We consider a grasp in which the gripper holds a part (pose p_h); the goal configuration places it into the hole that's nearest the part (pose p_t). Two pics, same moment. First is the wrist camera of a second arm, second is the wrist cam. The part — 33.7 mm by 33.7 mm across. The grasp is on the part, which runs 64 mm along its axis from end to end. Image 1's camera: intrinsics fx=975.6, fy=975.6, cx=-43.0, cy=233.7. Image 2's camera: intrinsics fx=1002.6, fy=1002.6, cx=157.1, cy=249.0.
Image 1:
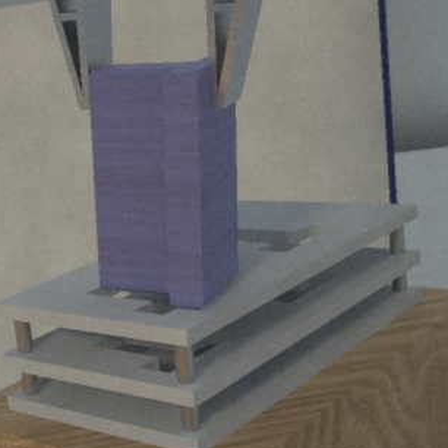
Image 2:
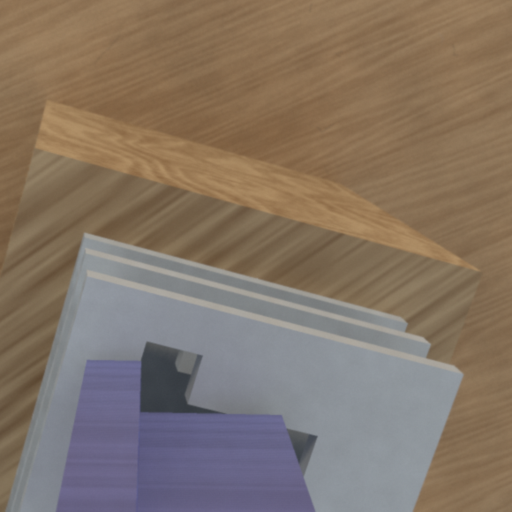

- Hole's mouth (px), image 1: [148, 291]
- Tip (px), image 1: [164, 287]
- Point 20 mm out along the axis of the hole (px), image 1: [140, 225]
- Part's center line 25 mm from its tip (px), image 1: [161, 203]
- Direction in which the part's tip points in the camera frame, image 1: [0.09, 0.96, 0.26]
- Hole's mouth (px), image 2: [212, 454]
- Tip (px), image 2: [182, 451]
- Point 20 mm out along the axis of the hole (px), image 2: [230, 508]
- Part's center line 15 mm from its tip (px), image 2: [185, 489]
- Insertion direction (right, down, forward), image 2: [-0.09, -0.23, 0.97]
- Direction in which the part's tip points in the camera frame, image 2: [-0.01, -0.20, 0.98]
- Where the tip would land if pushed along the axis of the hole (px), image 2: [181, 447]
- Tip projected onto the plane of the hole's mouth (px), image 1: [164, 293]
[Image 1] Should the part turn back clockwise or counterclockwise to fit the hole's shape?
clockwise
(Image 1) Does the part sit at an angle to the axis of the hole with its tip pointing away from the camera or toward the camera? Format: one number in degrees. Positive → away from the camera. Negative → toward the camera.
3
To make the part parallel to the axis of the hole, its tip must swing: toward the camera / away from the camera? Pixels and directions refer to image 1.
Toward
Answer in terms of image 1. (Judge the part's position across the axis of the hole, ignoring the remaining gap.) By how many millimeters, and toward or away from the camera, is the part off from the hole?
3 mm toward the camera.
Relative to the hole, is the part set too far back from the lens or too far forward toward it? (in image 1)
Too far forward toward the lens, 3 mm.
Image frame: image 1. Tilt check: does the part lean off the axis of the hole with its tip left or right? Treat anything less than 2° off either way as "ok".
Left
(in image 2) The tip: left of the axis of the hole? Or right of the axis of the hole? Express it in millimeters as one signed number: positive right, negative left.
-5
